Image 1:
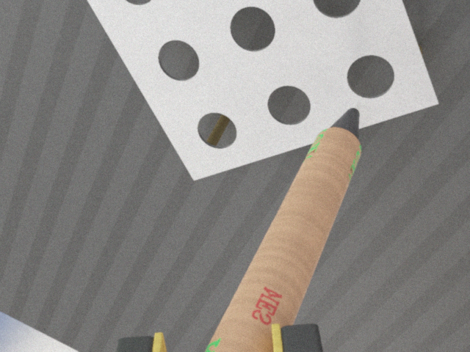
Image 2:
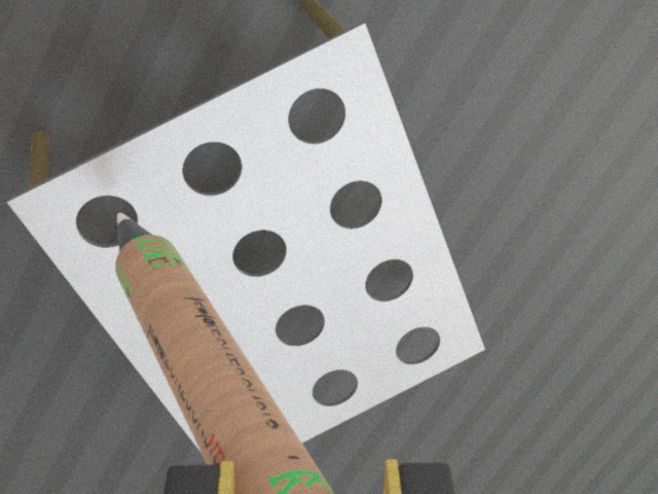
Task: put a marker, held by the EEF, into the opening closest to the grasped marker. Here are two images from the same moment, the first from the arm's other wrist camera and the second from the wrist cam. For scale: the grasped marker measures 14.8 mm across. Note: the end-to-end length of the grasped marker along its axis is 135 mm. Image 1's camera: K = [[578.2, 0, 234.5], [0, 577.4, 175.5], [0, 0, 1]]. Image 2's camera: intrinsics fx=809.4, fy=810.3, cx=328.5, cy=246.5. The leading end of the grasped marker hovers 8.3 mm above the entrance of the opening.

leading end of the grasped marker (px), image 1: (357, 103)
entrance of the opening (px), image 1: (370, 77)
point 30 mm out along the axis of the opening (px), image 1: (365, 115)
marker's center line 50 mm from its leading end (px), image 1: (318, 189)
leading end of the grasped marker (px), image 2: (120, 215)
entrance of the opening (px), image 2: (107, 222)
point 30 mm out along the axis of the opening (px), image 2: (114, 284)
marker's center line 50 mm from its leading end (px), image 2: (173, 309)
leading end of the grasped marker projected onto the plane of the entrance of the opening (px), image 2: (118, 200)
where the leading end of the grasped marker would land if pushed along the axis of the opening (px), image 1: (359, 93)
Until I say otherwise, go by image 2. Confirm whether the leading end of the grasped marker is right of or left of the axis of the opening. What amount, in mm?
right, 3.5 mm
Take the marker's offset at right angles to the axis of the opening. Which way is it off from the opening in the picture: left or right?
Right
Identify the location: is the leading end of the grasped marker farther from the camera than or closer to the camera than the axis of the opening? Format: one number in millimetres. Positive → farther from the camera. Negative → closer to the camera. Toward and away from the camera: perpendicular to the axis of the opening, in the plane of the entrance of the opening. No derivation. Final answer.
-6.3
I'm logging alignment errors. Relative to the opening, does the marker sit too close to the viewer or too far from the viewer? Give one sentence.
It sits too close to the viewer.
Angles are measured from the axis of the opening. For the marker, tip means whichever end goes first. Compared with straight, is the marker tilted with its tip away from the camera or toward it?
It's tilted with its tip away from the camera.
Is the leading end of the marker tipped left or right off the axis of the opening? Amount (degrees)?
left, 8.9°
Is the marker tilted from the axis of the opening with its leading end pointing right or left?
left
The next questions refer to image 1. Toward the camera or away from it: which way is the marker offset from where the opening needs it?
Away
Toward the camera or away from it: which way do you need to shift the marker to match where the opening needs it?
Toward
